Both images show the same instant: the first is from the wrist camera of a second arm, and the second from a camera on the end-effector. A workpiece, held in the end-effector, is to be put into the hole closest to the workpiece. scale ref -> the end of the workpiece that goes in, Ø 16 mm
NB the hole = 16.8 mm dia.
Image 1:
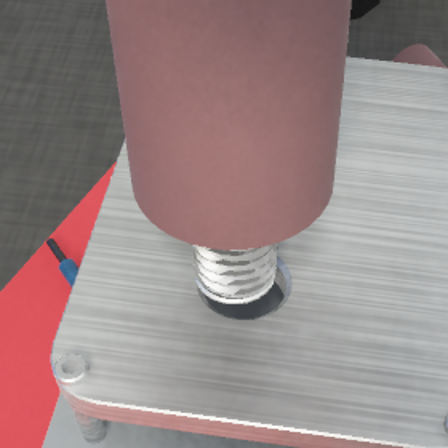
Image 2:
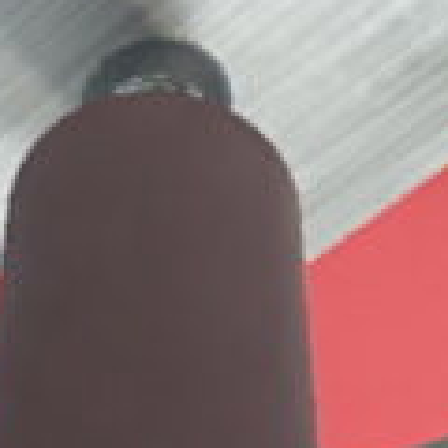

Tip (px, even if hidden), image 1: (235,275)
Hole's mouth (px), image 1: (244,281)
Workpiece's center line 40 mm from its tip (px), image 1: (231,84)
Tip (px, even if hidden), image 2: (155,129)
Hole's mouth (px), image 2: (157,102)
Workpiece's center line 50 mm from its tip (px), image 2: (149,357)
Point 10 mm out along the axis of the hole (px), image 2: (159,139)
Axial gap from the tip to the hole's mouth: 3 mm
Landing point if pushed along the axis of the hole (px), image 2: (155,117)
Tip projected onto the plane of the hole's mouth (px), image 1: (235,286)

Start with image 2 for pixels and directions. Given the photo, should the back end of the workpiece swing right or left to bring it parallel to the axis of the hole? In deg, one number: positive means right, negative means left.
+2

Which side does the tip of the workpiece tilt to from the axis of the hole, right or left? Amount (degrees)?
Right, 2 degrees

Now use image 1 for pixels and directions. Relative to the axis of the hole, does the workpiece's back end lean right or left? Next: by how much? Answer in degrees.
Left, 1 degree
